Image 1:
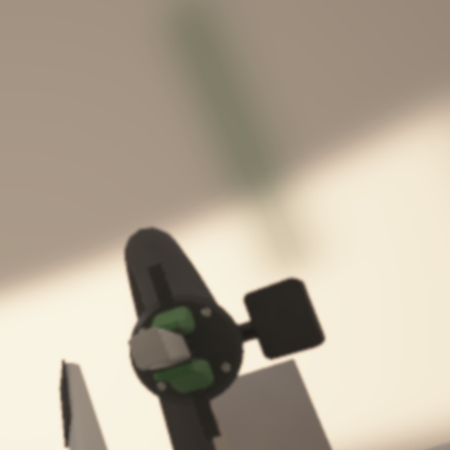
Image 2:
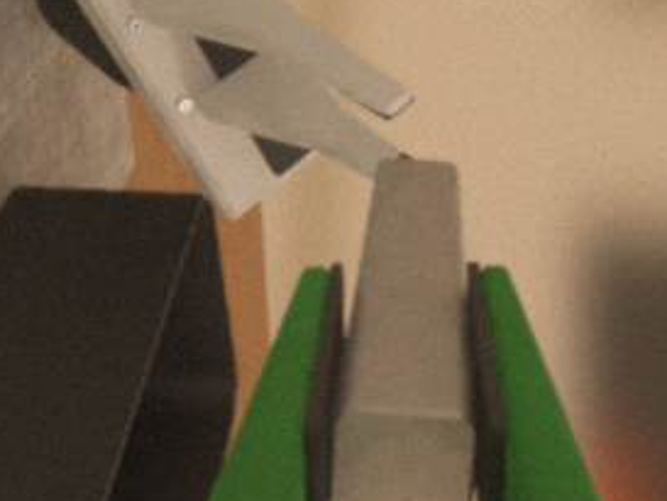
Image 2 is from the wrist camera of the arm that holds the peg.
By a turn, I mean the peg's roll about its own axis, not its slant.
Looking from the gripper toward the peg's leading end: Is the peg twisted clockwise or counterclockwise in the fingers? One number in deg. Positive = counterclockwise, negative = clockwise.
-4
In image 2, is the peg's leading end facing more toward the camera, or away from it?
Away
